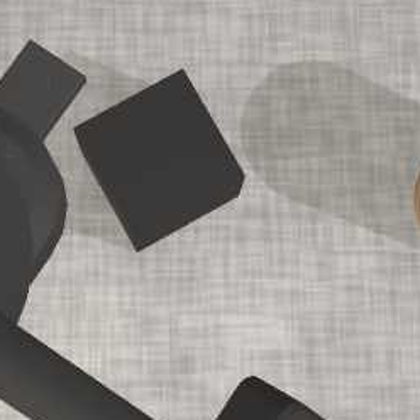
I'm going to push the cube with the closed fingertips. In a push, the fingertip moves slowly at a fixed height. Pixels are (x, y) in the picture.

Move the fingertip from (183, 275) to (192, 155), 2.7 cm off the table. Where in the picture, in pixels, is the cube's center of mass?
(159, 163)

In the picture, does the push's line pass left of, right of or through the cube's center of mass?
Right of it

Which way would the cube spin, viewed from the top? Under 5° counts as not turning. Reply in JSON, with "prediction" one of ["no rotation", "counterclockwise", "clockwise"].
{"prediction": "counterclockwise"}
